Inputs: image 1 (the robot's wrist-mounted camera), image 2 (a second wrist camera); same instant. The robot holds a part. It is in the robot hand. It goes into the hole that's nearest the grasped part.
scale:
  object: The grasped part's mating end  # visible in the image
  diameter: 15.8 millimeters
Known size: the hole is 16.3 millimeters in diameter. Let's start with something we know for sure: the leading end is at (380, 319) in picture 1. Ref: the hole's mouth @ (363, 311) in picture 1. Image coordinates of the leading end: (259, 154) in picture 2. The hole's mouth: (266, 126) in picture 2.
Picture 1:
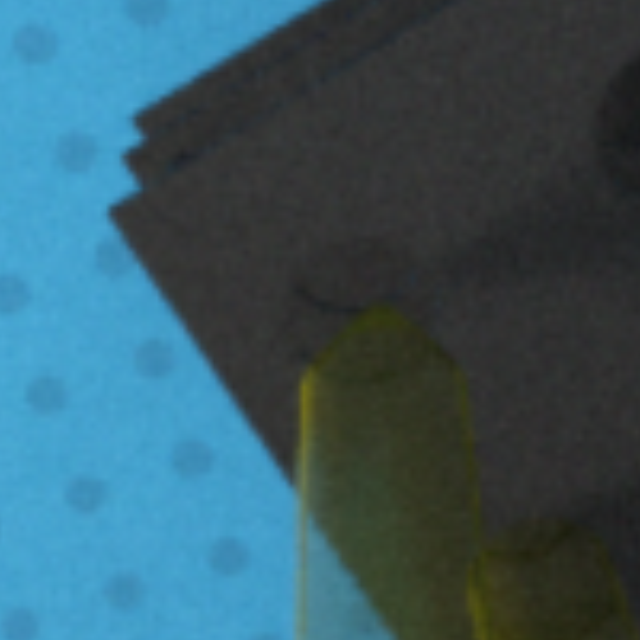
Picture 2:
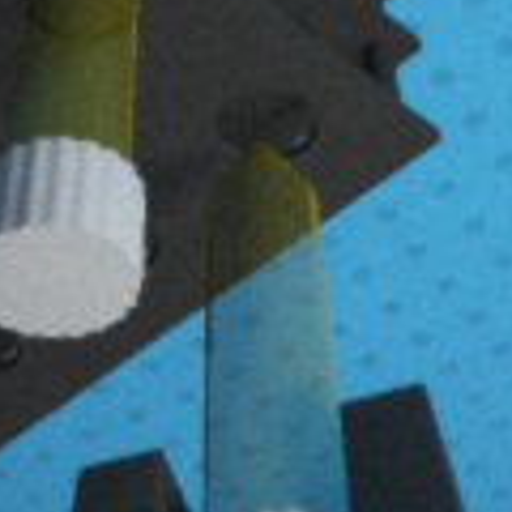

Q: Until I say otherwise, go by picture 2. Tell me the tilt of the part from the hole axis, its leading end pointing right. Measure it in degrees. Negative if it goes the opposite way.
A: 0
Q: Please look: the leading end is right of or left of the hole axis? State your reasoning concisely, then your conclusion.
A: Leading end at (259, 154), hole at (266, 126)
Gap along the axis ≈ 4.9 mm
Pushed straight in, it lands at (258, 131)
Its miss has a component of 8.3 px left
Scale that way ≈ 6.45 px/mm
Offset = 8.3 / 6.45 = 1.3 mm
=> left
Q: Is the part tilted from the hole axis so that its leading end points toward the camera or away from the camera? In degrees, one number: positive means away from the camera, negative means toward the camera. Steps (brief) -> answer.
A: Leading end at (259, 154)
50 mm back along its center line: (270, 387)
If it were straight, that would be at (276, 449)
The difference has a component of 53.3 px toward the camera
At about 4.86 px/mm, that's 53.3 / 4.86 = 11.0 mm
Its rear end leans asin(11.0 / 50) = 13° that way, so its leading end points away from the camera
=> +13
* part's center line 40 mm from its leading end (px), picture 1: (391, 578)
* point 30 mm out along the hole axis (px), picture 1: (382, 423)
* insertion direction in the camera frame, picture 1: [-0.07, -0.21, 0.97]
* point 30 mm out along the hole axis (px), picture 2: (276, 281)
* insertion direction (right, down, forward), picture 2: [-0.05, -0.61, 0.79]
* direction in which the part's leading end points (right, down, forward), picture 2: [-0.03, -0.42, 0.91]
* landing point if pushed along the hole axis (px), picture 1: (377, 304)
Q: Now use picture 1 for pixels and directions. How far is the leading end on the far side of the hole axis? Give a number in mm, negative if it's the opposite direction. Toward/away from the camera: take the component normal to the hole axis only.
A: -0.5
